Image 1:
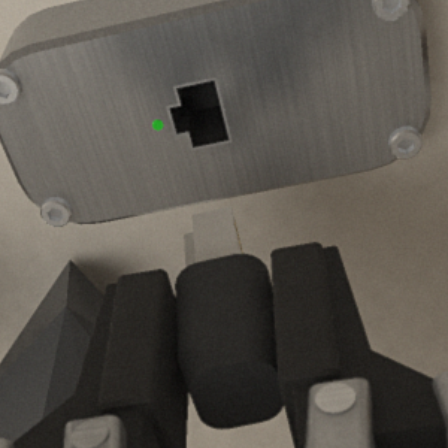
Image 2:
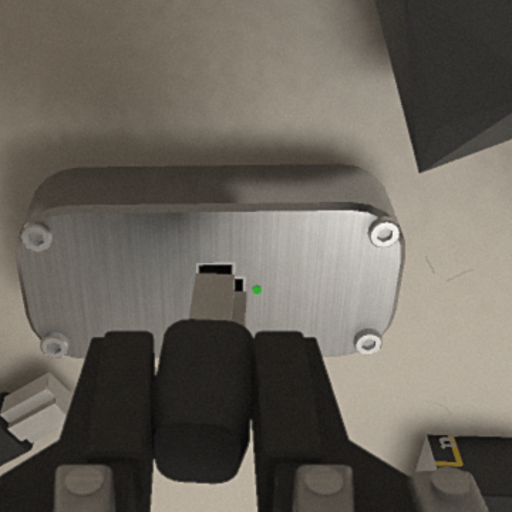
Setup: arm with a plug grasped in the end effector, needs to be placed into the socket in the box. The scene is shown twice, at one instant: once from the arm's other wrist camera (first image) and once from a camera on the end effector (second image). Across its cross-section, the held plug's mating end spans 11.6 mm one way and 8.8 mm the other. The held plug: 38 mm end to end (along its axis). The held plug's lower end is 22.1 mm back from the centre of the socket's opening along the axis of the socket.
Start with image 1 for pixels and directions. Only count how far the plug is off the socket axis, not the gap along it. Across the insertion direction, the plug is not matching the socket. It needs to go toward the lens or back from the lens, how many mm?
Toward the lens, 11.3 mm.
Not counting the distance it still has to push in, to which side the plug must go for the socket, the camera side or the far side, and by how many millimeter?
To the camera side, 11.3 mm.
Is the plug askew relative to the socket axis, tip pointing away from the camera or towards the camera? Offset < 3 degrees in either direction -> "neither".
neither
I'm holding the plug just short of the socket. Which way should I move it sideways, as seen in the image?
Left.
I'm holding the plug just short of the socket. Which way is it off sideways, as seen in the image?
Right.
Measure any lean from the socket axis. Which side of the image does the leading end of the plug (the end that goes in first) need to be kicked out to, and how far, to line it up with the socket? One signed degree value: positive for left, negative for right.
-4°
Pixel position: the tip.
(219, 238)
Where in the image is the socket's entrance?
(203, 114)
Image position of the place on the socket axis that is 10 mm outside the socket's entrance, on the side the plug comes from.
(202, 141)
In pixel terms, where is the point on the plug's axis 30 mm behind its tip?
(233, 357)
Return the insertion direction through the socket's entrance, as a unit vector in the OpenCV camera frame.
[0.00, -0.65, 0.76]
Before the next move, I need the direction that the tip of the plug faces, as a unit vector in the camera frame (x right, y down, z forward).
[-0.07, -0.64, 0.77]
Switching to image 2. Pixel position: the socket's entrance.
(215, 289)
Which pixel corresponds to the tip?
(215, 301)
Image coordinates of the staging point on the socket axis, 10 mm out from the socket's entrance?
(216, 317)
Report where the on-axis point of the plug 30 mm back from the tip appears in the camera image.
(201, 416)
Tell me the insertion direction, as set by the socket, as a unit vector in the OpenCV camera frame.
[0.00, -0.65, 0.76]
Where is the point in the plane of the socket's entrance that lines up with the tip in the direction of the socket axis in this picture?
(213, 238)
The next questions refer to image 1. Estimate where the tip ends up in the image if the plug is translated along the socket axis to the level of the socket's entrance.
(220, 171)
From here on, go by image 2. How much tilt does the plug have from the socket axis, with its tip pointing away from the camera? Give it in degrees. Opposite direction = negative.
0
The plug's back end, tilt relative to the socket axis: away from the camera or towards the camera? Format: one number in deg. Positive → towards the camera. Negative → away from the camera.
0
